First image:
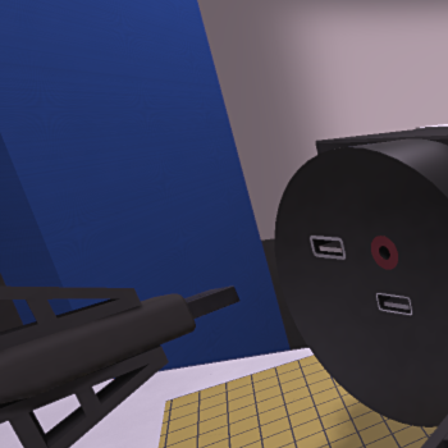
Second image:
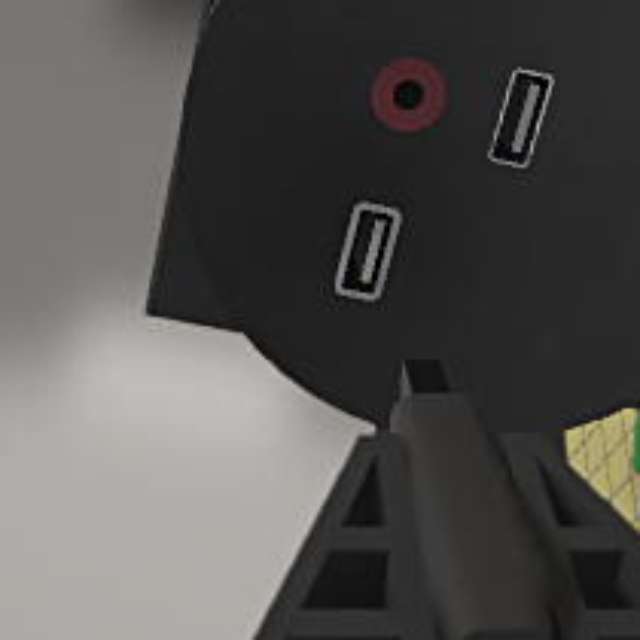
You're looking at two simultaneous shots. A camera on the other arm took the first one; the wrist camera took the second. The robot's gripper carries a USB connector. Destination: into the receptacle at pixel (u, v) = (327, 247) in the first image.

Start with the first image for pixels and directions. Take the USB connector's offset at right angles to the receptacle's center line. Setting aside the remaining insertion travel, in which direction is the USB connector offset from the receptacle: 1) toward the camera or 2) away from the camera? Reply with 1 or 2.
2
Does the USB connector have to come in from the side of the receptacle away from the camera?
Yes
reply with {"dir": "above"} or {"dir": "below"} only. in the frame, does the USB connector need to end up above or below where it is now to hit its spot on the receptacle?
{"dir": "above"}
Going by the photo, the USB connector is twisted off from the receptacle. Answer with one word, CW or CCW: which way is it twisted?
CCW
